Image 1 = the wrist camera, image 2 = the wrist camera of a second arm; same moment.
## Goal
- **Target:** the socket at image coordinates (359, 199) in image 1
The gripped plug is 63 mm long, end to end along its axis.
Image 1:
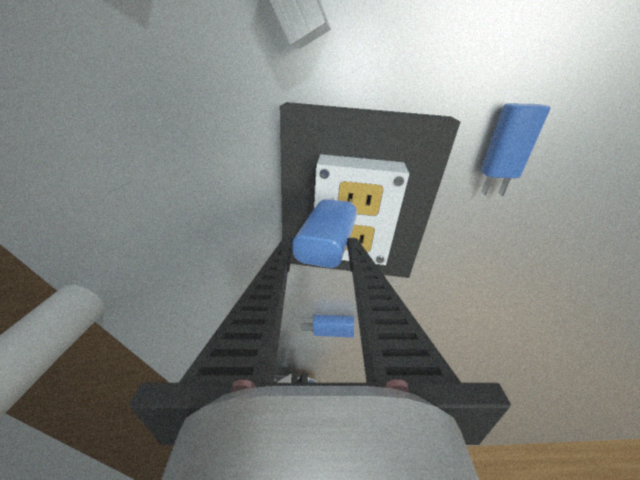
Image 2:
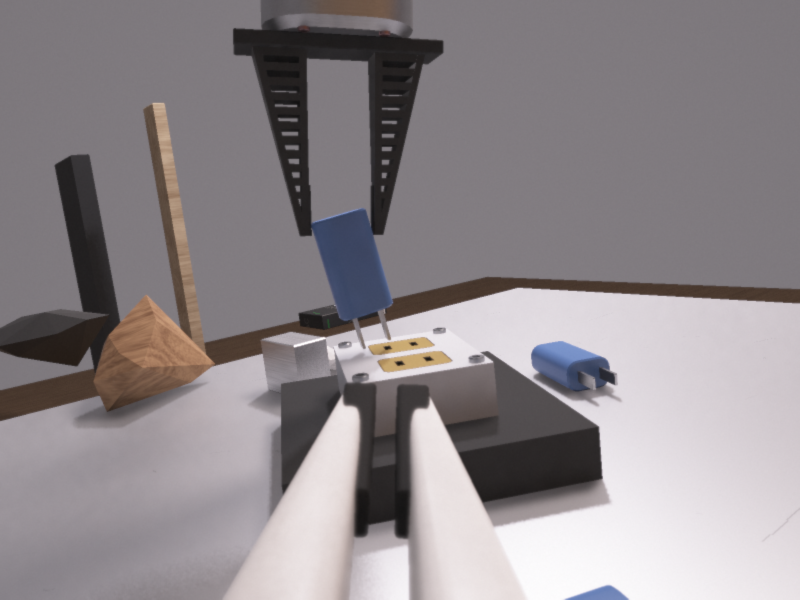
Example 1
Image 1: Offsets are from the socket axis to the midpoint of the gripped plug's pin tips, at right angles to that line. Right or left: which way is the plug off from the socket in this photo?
It's off to the left.
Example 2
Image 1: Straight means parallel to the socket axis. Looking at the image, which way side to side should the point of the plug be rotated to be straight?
Left
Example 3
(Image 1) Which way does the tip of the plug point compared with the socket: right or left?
Right
